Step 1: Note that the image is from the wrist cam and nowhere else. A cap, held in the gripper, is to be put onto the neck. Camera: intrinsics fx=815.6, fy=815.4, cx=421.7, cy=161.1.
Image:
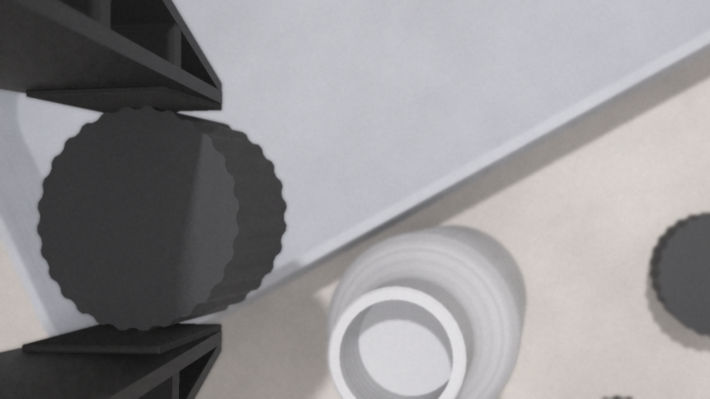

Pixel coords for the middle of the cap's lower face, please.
(195, 216)
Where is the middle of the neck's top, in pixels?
(395, 357)
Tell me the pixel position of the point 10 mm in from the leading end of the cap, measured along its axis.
(159, 217)
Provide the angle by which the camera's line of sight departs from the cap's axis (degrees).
28
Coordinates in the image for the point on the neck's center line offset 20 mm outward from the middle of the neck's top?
(368, 385)
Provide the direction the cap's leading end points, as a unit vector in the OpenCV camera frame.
[0.21, 0.06, 0.97]
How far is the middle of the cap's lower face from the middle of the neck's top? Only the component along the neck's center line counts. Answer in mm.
Can't tell exactly when looking along the axis: about 6 to 20 mm. A side view would help.
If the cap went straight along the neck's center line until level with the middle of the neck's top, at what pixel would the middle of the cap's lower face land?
(227, 215)
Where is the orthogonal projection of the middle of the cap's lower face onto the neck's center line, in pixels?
(379, 374)
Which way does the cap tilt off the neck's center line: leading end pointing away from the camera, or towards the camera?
Towards
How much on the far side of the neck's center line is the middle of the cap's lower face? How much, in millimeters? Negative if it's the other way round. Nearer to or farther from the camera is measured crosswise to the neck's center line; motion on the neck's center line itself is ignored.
19.2
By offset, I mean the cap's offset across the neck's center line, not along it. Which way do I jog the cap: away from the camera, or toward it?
toward
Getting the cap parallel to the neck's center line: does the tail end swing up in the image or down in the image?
Down
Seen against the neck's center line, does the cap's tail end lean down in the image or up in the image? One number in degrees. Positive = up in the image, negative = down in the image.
2
